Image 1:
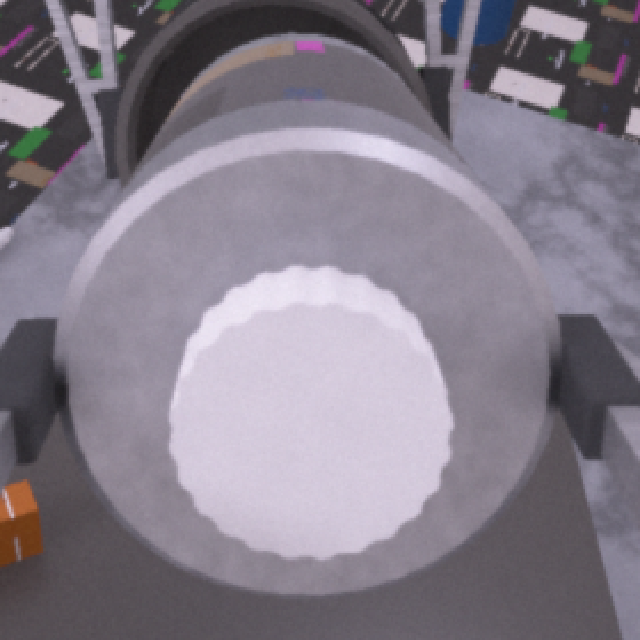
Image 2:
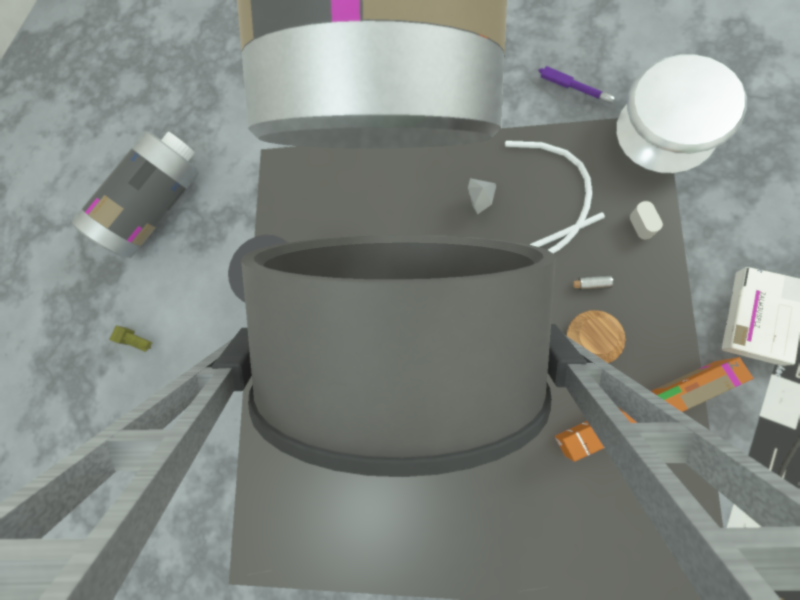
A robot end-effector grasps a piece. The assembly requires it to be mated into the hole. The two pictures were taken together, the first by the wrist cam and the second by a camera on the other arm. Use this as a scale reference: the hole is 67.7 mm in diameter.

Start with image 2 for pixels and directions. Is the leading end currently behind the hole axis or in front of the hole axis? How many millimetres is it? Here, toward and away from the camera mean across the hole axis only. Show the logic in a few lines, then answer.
Leading end at (376, 140), hole at (398, 251)
Gap along the axis ≈ 27.2 mm
Pushed straight in, it lands at (378, 251)
Its miss has a component of 0.0 px toward the viewer
Scale that way ≈ 0.56 px/mm
Offset = 0.0 / 0.56 = 0.0 mm
Answer: 0.0 mm

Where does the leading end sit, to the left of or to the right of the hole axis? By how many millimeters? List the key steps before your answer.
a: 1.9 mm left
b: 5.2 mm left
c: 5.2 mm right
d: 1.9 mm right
Leading end at (376, 140), hole at (398, 251)
Gap along the axis ≈ 27.2 mm
Pushed straight in, it lands at (378, 251)
Its miss has a component of 20.1 px to the left
Scale that way ≈ 3.88 px/mm
Offset = 20.1 / 3.88 = 5.2 mm
Answer: b

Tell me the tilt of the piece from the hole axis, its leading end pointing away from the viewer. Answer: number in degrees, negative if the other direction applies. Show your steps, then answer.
Leading end at (376, 140)
20 mm back along its center line: (374, 49)
If it were straight, that would be at (374, 49)
The difference has a component of 0.0 px away from the viewer
At about 1.2 px/mm, that's 0.0 / 1.2 = 0.0 mm
Its tail end leans asin(0.0 / 20) = 0° that way
Answer: 0

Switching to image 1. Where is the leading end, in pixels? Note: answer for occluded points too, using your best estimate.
(298, 173)

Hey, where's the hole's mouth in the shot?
(275, 150)

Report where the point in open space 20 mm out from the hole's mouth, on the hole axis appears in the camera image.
(274, 168)

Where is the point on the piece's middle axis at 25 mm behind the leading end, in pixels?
(299, 201)

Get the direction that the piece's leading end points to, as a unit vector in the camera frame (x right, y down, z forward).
[-0.01, -0.32, 0.95]

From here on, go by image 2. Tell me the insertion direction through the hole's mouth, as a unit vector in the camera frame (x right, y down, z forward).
[0.01, 0.97, 0.25]

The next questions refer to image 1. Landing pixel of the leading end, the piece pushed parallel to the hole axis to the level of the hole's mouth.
(296, 148)

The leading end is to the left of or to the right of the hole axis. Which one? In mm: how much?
5.2 mm right
